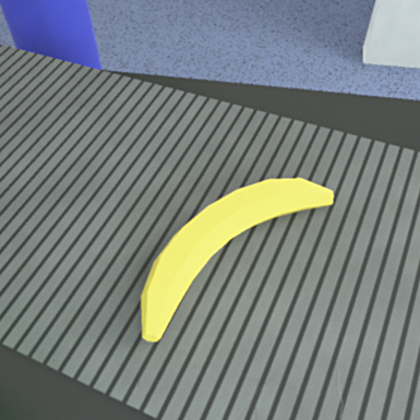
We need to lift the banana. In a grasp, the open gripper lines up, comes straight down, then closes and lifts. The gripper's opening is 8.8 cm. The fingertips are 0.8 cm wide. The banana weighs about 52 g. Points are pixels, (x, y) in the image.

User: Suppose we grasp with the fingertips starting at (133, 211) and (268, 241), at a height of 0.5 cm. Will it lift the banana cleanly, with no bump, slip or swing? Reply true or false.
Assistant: true
